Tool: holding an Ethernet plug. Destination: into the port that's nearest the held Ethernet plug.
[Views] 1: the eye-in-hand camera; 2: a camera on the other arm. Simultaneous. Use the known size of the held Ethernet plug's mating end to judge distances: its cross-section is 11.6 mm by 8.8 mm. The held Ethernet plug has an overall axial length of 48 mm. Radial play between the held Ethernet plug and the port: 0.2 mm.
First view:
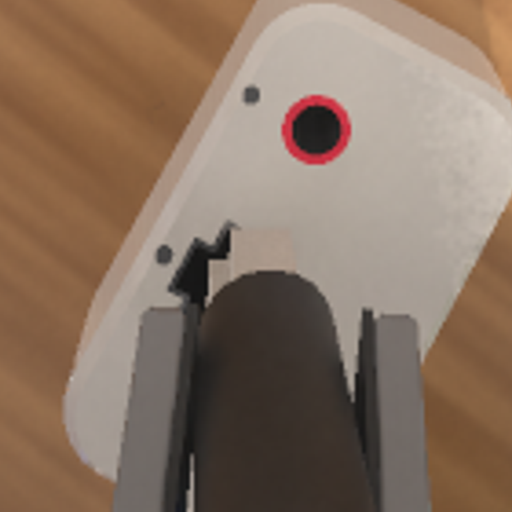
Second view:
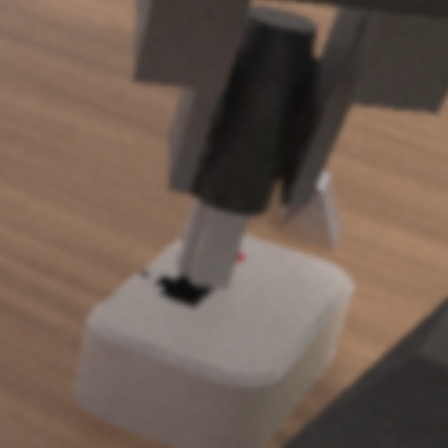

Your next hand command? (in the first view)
Swing the Ethernet plug's rear end 3.5° left and 3.3° away from the camera, pivoting on its leading end. Twist it 26.6° clockwise, as seen from its rear end. Move the Ethernet plug 3.1 mm left and 2.2 mm away from the camera. Then guide it straight in.
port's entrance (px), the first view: [229, 289]
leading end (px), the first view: [257, 281]
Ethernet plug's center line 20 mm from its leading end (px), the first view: [268, 393]
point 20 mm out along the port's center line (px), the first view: [221, 413]
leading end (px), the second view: [205, 274]
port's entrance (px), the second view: [187, 289]
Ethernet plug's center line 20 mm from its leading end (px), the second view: [236, 172]
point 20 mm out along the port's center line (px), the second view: [210, 188]
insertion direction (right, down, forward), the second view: [-0.12, 0.85, 0.51]
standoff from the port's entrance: 2.4 mm
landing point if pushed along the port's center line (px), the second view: [202, 286]
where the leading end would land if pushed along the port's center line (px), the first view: [258, 269]
